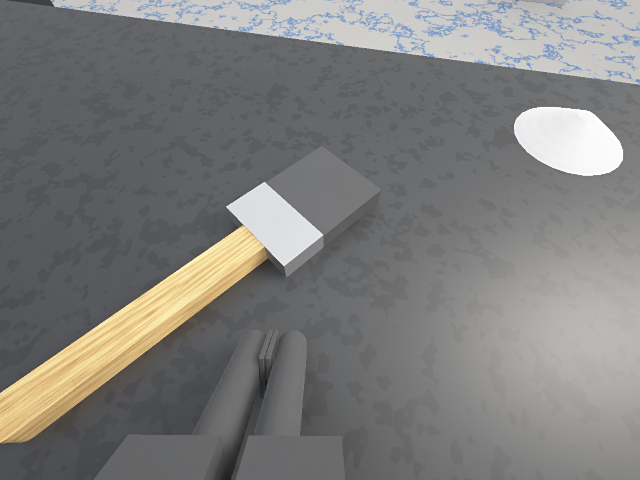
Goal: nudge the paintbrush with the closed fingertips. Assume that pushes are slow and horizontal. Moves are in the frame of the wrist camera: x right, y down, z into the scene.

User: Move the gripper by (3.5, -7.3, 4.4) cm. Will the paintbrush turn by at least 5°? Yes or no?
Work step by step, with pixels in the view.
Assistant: The push goes from (274, 347) to (346, 194).
In the view, it goes mostly up.
The center of mass is at (248, 246).
The push's line passes right of the center of mass.
Pushing up, right of the center of mass, turns it counterclockwise.
Answer: Yes
